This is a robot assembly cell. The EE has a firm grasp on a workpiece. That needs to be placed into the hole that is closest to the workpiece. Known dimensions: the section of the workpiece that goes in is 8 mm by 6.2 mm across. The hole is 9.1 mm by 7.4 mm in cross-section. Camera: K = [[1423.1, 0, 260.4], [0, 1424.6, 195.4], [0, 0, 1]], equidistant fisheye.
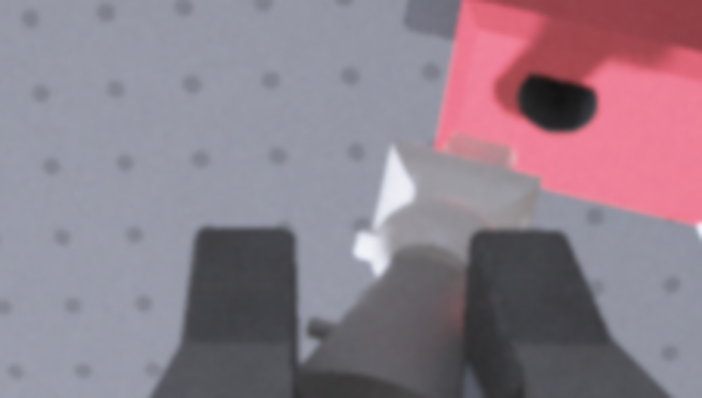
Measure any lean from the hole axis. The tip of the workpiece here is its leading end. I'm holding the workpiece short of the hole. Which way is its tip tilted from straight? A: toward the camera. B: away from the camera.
B
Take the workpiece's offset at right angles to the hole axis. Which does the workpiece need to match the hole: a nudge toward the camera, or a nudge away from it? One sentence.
It needs a nudge toward the camera.
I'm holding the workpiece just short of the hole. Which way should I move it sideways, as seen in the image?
Right.
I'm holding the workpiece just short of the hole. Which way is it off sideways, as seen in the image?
Left.
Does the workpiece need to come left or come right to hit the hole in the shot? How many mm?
Right, 7 mm
